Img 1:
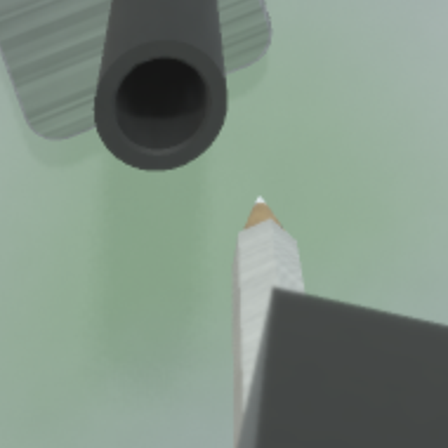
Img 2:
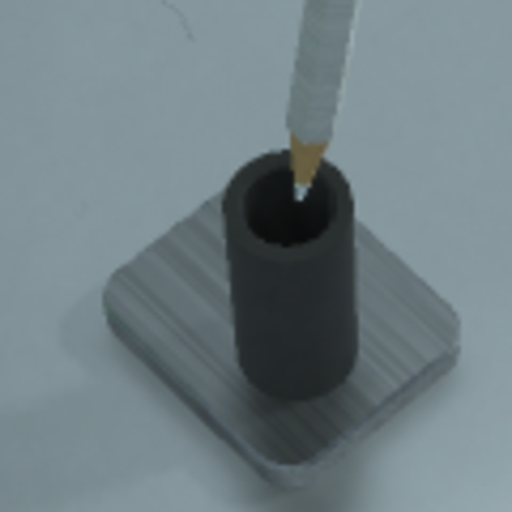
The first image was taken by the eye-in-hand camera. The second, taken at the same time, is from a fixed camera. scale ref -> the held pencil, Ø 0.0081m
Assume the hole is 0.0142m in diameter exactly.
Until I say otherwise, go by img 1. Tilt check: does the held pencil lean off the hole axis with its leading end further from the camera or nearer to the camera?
further
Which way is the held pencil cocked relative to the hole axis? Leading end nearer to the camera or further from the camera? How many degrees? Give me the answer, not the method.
further, 10°
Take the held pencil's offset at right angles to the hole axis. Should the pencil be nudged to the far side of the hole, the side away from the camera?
No
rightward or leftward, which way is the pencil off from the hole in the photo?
rightward
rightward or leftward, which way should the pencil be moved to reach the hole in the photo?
leftward
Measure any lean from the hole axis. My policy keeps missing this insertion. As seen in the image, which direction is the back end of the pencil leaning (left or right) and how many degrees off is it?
Left, 2 degrees
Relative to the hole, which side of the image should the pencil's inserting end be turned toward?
Left
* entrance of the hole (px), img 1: [161, 105]
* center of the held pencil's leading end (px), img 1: [259, 200]
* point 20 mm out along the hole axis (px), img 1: [159, 174]
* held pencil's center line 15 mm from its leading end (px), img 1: [263, 247]
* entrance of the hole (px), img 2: [287, 205]
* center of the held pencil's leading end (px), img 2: [299, 198]
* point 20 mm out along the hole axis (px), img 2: [283, 133]
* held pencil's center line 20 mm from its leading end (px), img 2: [314, 110]
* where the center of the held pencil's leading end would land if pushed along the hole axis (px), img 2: [304, 279]
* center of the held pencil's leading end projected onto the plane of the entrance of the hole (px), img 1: [247, 118]
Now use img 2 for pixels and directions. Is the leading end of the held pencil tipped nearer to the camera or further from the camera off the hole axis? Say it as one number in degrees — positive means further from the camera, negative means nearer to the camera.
-6
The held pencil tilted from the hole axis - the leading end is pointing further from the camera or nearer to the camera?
nearer
